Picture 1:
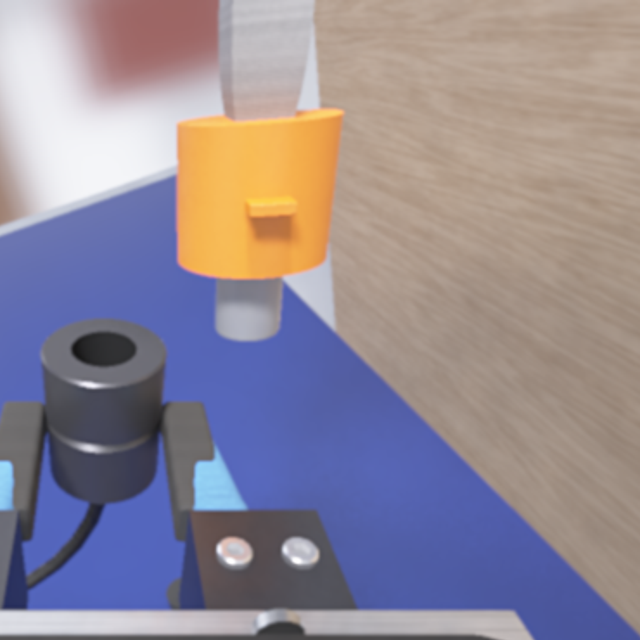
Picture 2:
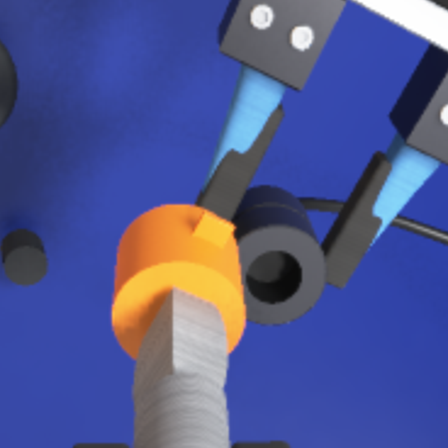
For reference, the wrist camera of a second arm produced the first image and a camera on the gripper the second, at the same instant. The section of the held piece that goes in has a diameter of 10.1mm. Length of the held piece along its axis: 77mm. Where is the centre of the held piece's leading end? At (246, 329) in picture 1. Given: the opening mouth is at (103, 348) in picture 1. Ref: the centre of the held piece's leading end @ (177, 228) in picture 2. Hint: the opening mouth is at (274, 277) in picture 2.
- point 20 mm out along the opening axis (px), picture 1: (103, 236)
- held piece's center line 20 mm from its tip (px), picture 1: (253, 200)
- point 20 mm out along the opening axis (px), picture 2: (284, 318)
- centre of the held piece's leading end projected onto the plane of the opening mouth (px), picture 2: (177, 218)
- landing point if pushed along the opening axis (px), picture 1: (241, 358)

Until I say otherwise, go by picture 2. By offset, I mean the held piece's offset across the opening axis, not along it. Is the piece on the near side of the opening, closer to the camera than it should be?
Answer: Yes

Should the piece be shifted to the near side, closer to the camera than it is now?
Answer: No

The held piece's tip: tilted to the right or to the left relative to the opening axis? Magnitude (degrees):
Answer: 1° right

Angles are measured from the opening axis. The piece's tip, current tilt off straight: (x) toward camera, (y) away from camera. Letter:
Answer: x
